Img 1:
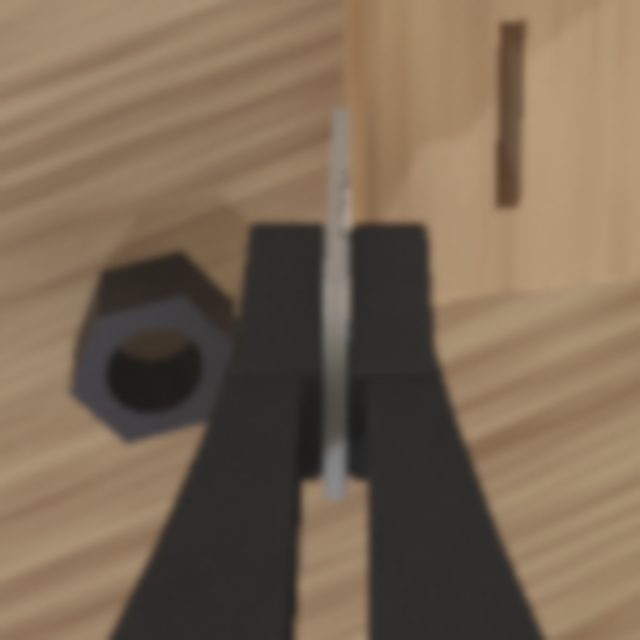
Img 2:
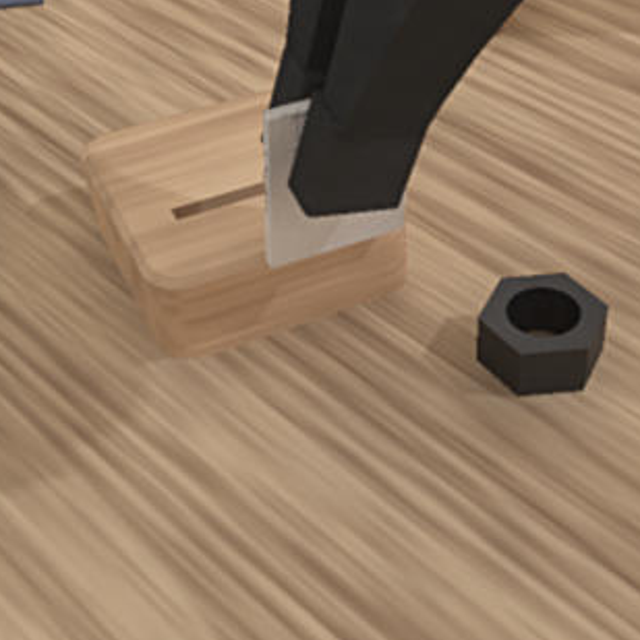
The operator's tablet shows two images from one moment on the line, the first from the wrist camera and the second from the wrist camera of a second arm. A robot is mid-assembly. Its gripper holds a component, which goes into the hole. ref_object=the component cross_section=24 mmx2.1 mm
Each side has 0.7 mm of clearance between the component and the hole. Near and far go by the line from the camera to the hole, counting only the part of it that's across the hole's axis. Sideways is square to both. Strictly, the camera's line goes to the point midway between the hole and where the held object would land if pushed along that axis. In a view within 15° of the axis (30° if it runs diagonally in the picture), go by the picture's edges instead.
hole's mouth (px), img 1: [510, 116]
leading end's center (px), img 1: [342, 197]
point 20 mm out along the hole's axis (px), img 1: [565, 206]
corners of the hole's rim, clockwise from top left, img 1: [498, 21], [526, 19], [521, 207], [494, 210]
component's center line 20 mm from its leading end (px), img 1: [338, 308]
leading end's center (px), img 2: [335, 244]
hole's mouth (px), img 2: [242, 194]
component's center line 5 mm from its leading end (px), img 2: [336, 223]
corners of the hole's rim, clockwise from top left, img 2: [170, 209], [304, 169], [312, 179], [176, 220]
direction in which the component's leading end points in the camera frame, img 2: [-0.09, 0.60, 0.80]
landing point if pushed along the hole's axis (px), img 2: [335, 247]
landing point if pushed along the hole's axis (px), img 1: [341, 195]
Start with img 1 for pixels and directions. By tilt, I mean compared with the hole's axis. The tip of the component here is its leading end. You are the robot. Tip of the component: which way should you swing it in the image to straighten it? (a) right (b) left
b
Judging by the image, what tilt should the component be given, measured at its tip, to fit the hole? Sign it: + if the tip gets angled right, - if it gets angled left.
-10°
